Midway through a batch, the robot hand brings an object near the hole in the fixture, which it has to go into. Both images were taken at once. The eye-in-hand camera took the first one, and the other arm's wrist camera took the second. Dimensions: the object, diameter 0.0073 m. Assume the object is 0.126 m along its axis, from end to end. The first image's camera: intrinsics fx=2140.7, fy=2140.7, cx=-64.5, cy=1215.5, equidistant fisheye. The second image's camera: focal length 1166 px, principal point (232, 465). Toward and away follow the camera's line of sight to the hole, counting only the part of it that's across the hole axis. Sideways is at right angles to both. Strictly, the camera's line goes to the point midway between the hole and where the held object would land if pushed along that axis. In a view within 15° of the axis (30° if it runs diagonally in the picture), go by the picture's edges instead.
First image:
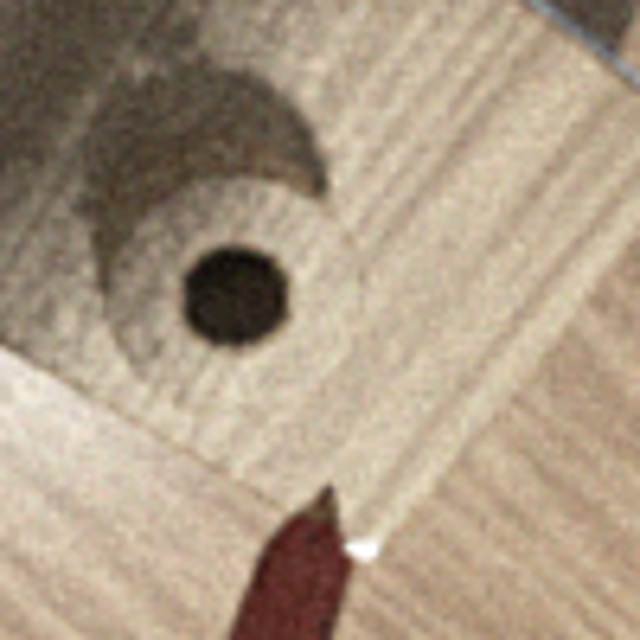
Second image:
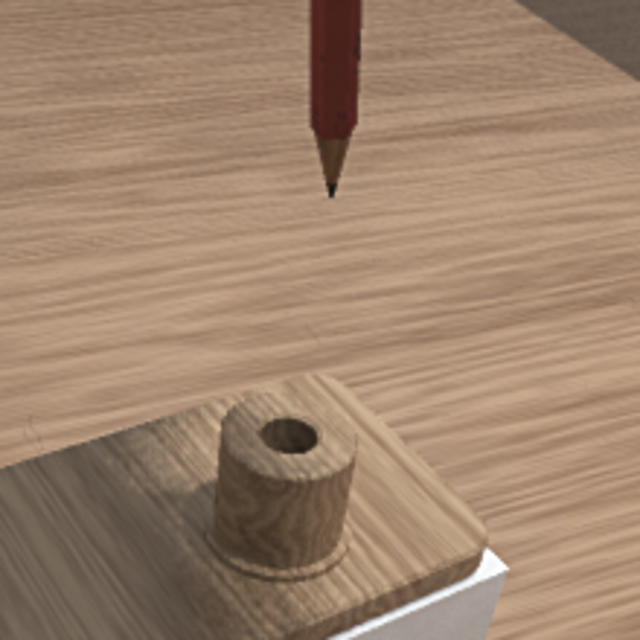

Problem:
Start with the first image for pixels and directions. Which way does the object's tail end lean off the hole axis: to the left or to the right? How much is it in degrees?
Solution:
left, 14.8 degrees
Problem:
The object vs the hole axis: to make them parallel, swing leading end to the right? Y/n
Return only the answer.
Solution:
no
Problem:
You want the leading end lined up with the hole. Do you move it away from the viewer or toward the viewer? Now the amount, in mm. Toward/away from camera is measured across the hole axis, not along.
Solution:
toward, 1.7 mm
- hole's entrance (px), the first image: (236, 299)
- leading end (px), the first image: (330, 488)
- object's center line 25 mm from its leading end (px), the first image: (288, 612)
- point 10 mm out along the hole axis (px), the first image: (248, 328)
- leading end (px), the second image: (331, 196)
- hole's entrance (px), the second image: (289, 432)
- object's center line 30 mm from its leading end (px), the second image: (335, 39)
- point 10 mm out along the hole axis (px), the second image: (295, 391)
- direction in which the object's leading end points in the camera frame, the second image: [0.05, 0.56, 0.82]
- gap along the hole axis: 50.0 mm
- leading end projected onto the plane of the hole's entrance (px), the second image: (298, 430)
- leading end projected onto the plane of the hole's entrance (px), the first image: (250, 310)
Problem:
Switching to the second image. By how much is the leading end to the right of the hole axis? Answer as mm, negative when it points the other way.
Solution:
1.6
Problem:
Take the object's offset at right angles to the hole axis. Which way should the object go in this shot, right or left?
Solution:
It should go left.
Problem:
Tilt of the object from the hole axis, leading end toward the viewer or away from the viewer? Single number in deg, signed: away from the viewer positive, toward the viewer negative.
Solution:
15.3
